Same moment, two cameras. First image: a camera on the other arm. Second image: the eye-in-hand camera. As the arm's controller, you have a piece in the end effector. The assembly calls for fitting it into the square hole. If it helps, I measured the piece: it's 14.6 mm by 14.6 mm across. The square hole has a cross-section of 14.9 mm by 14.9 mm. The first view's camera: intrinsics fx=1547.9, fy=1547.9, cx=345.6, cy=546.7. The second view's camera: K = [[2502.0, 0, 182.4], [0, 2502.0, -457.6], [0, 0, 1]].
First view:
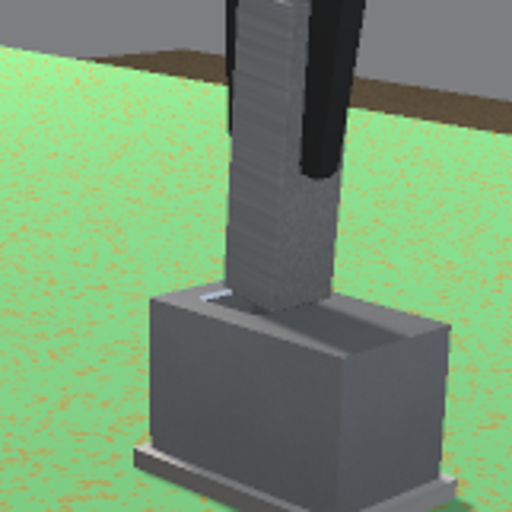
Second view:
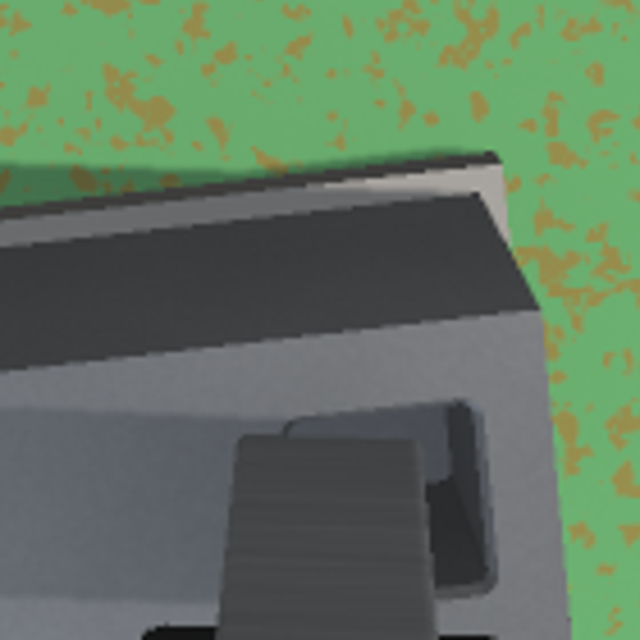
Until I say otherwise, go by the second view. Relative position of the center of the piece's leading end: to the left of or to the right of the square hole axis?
left

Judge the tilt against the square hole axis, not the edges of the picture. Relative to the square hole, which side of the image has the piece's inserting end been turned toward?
Right

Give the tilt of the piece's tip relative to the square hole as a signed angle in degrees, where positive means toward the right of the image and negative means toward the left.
+6°

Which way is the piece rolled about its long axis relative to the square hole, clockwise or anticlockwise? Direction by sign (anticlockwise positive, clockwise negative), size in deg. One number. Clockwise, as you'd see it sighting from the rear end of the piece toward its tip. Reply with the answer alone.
-6

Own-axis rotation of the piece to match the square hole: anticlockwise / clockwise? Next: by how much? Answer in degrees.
6 degrees anticlockwise

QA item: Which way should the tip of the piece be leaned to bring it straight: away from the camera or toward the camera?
The tip should be leaned 4° toward the camera.

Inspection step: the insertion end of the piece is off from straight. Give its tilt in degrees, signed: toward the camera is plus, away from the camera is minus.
-4°
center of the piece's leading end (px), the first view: (277, 292)
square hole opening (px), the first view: (256, 298)
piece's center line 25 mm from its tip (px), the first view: (286, 158)
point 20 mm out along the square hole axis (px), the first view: (258, 190)
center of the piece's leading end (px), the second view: (328, 527)
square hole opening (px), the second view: (389, 507)
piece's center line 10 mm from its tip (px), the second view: (327, 581)
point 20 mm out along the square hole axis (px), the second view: (426, 629)
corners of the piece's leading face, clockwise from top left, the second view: (236, 432), (421, 438), (419, 622), (234, 615)
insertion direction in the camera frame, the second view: [-0.05, -0.06, 1.00]
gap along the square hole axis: 2.4 mm
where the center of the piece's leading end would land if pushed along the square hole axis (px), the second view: (324, 513)
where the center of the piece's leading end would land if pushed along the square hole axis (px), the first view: (276, 305)

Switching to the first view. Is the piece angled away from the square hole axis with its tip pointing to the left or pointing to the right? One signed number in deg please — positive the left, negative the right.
2

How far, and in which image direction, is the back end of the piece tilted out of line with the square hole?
2° to the right
